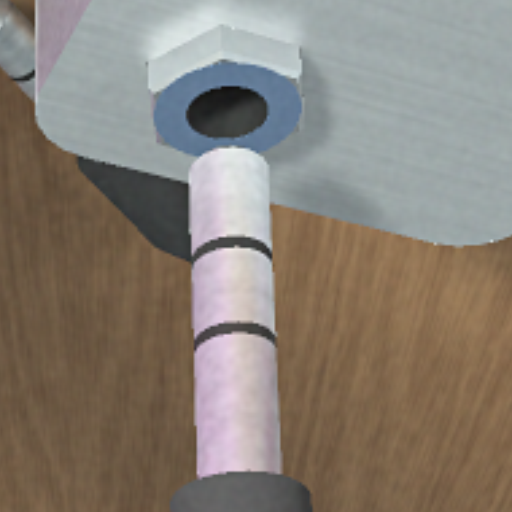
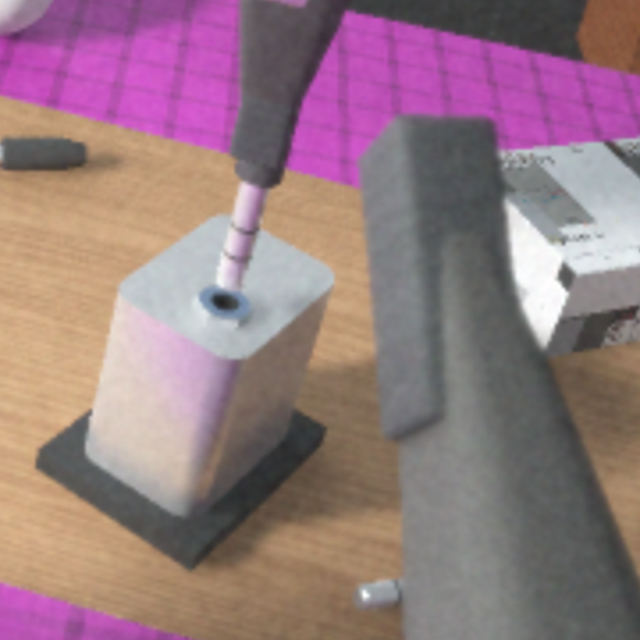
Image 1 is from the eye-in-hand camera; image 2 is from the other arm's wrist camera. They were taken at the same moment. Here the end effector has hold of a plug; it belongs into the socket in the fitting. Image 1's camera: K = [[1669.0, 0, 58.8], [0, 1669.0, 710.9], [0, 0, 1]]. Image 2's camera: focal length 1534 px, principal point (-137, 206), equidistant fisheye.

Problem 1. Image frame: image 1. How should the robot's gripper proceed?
It's lined up and straight, so push it straight in.

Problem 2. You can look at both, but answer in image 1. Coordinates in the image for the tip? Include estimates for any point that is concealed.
(228, 162)

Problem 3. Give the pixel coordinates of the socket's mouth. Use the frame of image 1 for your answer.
(227, 112)

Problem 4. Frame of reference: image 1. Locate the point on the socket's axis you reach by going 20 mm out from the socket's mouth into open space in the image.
(234, 328)

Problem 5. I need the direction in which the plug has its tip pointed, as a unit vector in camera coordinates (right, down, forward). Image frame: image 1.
[0.00, -0.95, 0.31]

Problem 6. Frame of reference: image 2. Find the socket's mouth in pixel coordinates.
(224, 302)

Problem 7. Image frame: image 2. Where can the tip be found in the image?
(229, 285)

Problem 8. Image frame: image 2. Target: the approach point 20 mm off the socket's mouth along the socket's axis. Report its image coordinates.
(243, 230)

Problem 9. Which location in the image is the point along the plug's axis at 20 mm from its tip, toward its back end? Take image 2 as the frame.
(248, 212)

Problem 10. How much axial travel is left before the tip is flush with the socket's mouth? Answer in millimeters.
5 mm

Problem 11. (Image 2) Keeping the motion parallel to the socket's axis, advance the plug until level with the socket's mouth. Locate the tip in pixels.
(224, 302)

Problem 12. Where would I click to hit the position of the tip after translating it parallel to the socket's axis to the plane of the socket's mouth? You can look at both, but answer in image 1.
(226, 112)
